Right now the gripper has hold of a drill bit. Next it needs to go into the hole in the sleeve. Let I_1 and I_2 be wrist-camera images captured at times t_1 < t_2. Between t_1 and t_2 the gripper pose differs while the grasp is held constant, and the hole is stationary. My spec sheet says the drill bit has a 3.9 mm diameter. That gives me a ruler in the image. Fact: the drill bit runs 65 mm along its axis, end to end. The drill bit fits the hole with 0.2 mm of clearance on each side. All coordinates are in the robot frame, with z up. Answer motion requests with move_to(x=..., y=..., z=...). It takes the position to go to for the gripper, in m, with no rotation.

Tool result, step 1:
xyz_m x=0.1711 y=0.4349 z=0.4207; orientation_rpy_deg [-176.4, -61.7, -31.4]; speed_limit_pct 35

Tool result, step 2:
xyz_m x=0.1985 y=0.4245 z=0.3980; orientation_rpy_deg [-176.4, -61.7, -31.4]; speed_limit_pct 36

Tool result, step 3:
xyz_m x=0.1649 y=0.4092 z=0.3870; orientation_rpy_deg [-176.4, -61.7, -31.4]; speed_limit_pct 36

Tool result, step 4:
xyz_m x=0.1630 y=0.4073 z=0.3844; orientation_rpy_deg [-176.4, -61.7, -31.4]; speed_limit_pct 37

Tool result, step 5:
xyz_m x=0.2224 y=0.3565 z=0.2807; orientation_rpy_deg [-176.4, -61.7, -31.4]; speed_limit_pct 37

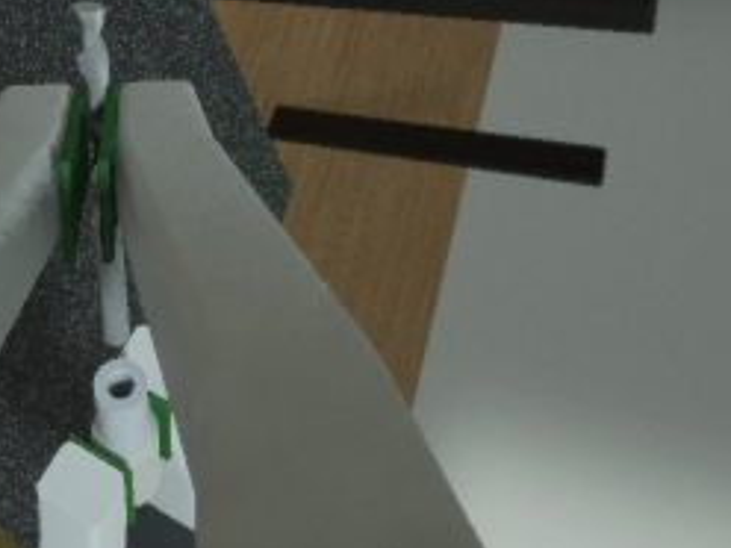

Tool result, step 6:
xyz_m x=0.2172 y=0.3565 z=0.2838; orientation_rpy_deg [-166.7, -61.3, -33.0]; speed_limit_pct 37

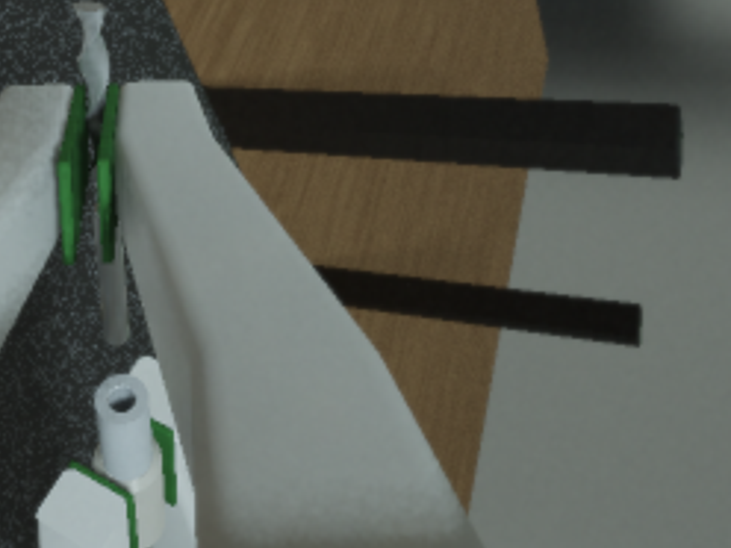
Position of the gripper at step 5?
x=0.2224 y=0.3565 z=0.2807

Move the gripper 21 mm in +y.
move_to(x=0.2172, y=0.3775, z=0.2838)
